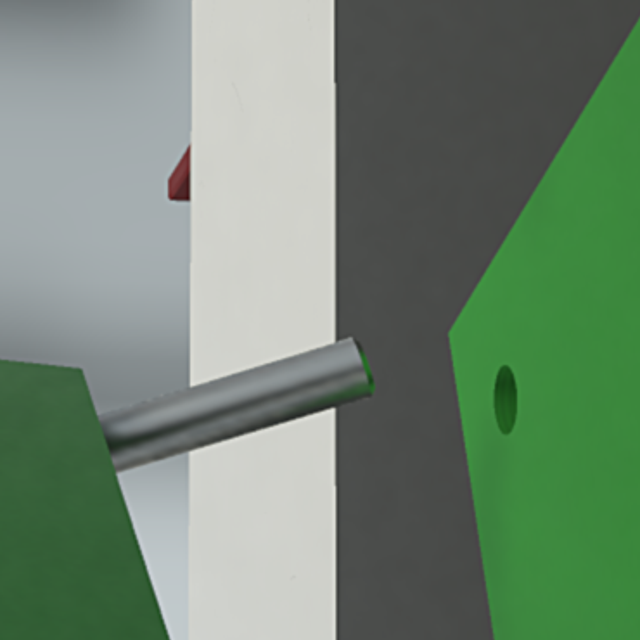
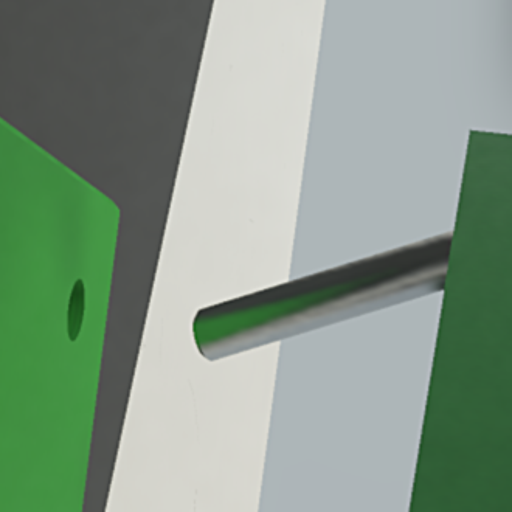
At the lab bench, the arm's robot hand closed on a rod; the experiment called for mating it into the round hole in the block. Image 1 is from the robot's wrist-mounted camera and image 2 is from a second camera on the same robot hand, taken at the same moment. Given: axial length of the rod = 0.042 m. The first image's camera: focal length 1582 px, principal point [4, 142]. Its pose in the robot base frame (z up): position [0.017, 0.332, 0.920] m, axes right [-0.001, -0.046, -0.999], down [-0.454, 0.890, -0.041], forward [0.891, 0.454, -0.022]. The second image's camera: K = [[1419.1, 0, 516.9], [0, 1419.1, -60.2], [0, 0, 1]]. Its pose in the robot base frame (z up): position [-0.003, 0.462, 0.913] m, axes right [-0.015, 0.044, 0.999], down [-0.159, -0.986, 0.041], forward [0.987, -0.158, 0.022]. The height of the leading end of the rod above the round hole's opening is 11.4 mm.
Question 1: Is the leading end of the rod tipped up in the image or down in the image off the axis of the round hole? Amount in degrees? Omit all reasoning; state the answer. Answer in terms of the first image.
Up, 19°
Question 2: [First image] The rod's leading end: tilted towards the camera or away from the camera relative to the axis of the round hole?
Towards
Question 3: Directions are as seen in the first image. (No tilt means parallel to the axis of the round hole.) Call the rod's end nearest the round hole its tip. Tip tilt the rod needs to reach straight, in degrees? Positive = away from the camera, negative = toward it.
+10°
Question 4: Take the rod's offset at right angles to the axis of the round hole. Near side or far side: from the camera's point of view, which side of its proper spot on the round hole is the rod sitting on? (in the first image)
Near side
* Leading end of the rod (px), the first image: [367, 365]
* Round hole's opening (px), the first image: [505, 399]
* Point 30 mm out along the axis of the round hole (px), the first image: [133, 386]
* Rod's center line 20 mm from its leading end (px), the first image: [127, 438]
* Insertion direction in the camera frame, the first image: [1.00, 0.04, 0.02]
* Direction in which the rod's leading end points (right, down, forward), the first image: [0.95, -0.31, -0.10]
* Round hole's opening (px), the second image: [76, 309]
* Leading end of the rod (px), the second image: [201, 336]
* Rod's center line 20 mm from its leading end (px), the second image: [403, 273]
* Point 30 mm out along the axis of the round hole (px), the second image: [402, 321]
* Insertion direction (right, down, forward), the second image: [-1.00, -0.04, -0.02]
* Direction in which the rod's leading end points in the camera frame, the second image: [-0.95, 0.31, 0.09]
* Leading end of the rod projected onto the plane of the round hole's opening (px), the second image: [78, 332]
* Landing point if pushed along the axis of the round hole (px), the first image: [509, 370]
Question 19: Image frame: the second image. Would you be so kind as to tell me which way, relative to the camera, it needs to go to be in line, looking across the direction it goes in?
Toward the camera
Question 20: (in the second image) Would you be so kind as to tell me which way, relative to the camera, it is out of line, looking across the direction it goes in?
Away from the camera
